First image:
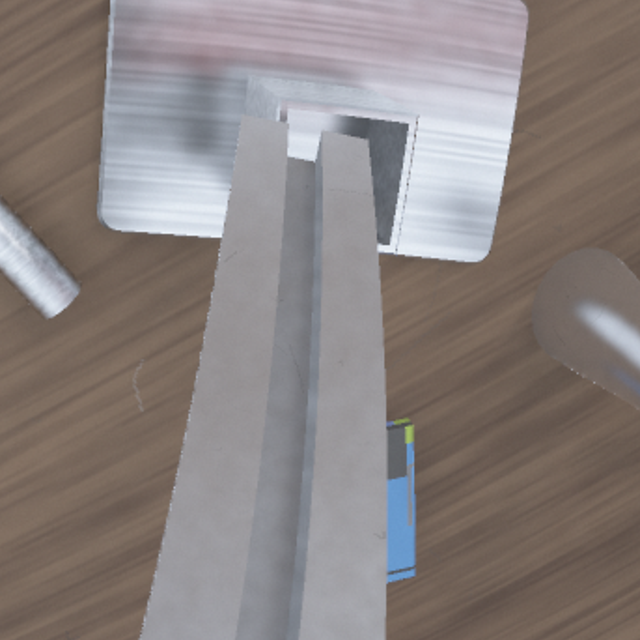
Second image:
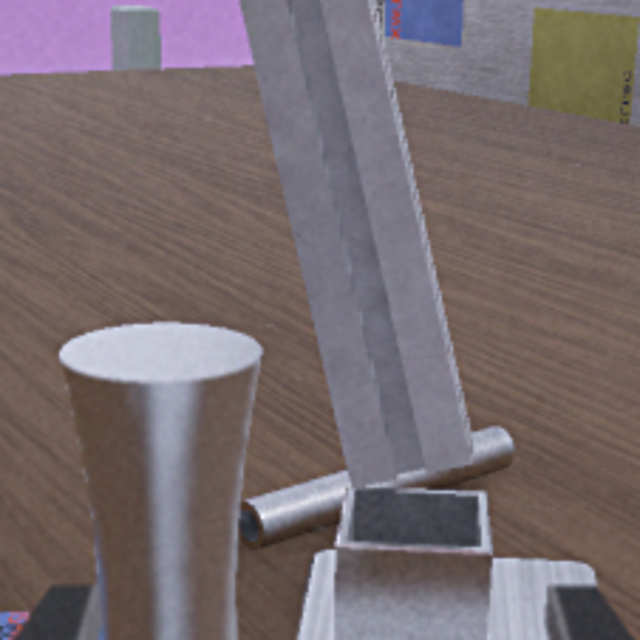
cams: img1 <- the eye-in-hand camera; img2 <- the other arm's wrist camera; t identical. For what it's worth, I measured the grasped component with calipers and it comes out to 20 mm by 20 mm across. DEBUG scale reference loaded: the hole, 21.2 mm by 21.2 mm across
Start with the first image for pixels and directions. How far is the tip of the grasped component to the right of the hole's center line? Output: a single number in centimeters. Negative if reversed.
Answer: -1.0
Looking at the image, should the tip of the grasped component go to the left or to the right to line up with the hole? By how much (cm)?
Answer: 1.0 cm right
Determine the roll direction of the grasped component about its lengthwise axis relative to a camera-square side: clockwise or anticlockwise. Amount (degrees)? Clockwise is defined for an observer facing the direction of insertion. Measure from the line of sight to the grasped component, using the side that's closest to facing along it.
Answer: 8° clockwise
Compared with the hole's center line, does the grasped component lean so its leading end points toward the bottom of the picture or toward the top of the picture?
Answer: Up
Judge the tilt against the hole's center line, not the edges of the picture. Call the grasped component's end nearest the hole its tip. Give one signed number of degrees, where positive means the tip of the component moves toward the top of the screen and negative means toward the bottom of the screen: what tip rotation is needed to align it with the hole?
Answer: -15
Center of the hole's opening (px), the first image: (341,178)
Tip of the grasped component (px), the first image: (294,182)
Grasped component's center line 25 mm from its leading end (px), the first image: (289,266)
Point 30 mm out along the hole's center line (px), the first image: (402,233)
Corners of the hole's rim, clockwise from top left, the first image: (288,108), (409,123), (389,245), (272,234)
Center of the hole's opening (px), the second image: (415,517)
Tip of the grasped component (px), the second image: (415,467)
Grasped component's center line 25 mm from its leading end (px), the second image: (382,324)
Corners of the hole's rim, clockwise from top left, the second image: (354,489), (478,495), (481,547), (346,540)
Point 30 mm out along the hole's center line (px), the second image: (422,342)
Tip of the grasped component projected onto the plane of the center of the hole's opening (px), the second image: (414,494)
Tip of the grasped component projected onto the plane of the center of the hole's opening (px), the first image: (286,175)
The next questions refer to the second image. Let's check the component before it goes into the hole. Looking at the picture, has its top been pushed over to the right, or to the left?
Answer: Left
